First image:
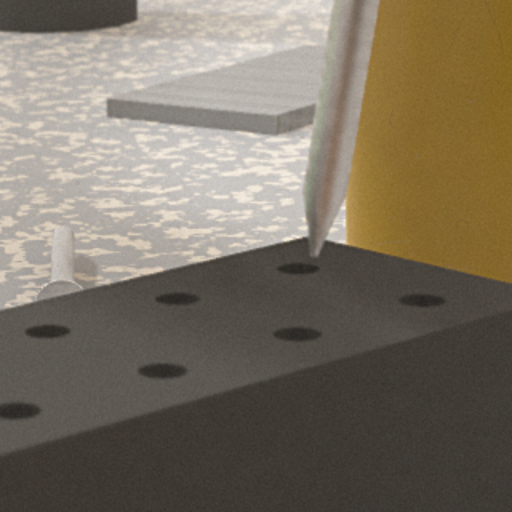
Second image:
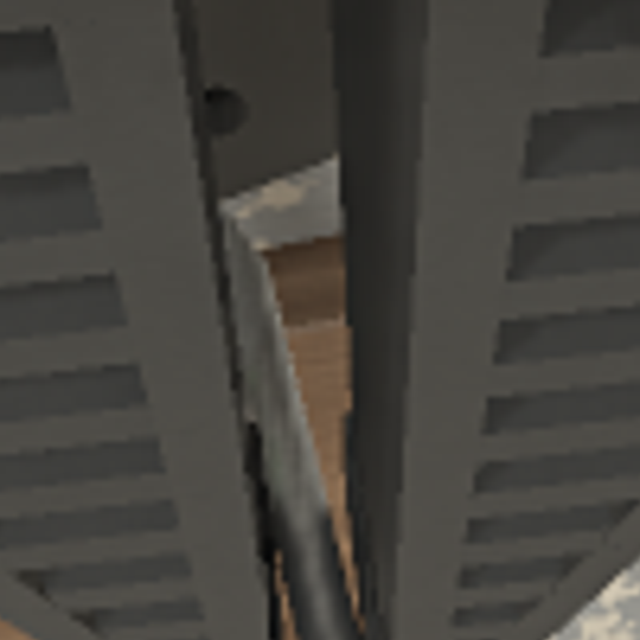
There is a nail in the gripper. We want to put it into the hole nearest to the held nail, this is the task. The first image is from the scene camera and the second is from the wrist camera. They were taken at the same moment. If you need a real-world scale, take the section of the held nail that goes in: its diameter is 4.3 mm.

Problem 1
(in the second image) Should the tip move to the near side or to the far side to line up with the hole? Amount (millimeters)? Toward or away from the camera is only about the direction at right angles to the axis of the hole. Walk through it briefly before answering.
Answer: The second image: tip at [225, 215], hole at [215, 112]
The first image: tip at [313, 256], hole at [297, 334]
Let g be the gap along the axis, d the offset away from the second image's camera, and s the offset to the right in the second image
s ≈ -0.1 mm
In the second image it looks 8.0 mm out along the axis: 0.63 g + 0.78 d = 8.0
In the first image it looks 8.0 mm out along the axis: 0.96 g - 0.26 d + 0.13 s = 8.0
Solving: g = 9.1 mm, d = 2.9 mm
Final answer: near side, 2.9 mm
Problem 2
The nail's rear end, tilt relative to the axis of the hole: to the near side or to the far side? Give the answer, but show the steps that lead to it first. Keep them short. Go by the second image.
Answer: Tip at [225, 215]
30 mm back along its center line: [297, 508]
If it were straight, that would be at [257, 499]
The difference has a component of 15.2 px to the far side
At about 9.74 px/mm, that's 15.2 / 9.74 = 1.6 mm
Its rear end leans asin(1.6 / 30) = 3° that way, so its tip points to the near side
Final answer: far side
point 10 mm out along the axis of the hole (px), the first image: [302, 241]
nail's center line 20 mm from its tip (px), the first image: [346, 57]
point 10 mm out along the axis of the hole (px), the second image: [224, 193]
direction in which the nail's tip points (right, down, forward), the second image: [-0.16, -0.75, 0.64]
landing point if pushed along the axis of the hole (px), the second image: [217, 140]
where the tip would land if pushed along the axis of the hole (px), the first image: [309, 341]
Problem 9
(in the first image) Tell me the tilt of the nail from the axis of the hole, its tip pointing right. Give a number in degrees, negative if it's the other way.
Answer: -6
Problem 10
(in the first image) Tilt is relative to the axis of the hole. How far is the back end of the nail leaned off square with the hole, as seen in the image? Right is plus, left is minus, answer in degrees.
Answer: 6°
